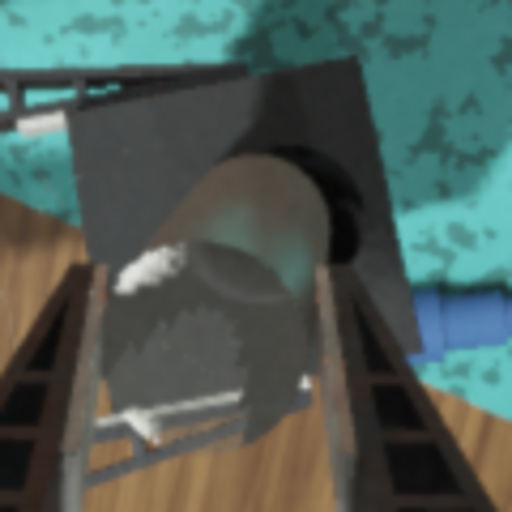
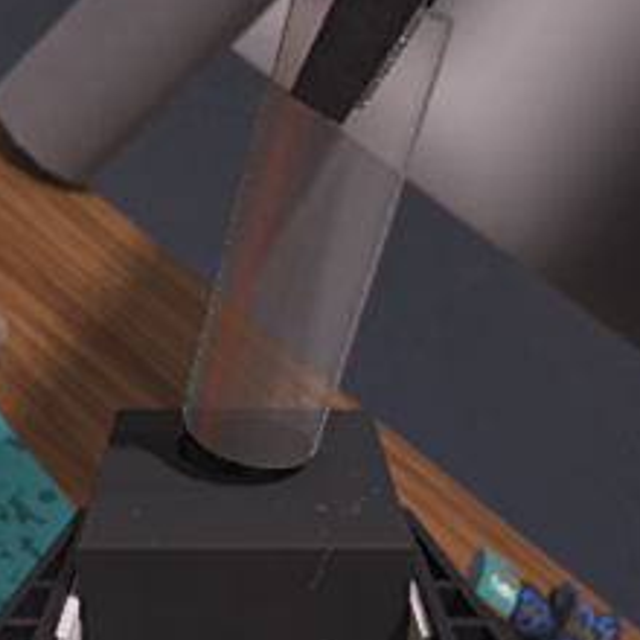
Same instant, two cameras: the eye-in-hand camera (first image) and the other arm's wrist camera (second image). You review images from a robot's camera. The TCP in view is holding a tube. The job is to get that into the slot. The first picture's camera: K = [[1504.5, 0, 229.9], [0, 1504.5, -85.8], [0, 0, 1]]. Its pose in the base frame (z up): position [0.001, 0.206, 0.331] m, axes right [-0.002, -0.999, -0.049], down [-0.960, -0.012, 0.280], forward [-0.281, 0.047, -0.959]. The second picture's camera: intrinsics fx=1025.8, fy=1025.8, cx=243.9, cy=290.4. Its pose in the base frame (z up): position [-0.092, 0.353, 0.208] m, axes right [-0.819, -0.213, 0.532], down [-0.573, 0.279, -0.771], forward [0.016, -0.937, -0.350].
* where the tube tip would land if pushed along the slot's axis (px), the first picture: x=256, y=230
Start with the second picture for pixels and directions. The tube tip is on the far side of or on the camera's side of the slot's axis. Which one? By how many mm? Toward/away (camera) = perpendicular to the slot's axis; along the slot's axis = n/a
camera's side, 5.2 mm
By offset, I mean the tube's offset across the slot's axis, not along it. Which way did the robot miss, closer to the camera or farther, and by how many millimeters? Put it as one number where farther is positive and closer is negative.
-5.2 mm
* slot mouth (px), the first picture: x=291, y=219
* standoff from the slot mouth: 4.4 mm
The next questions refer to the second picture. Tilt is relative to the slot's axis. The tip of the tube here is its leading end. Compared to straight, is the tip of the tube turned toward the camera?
No
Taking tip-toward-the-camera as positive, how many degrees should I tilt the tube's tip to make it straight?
6 degrees
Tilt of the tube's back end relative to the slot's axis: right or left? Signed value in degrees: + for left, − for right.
-14
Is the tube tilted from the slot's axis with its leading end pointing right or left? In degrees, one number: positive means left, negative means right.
14
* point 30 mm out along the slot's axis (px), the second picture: x=244, y=262
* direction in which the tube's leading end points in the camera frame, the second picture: [-0.24, 0.89, 0.38]
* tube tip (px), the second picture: x=248, y=433
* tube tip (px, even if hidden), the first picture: x=256, y=227
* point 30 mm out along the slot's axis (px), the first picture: x=290, y=196
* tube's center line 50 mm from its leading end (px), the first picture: x=219, y=309
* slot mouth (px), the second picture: x=244, y=445
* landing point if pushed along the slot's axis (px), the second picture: x=248, y=459
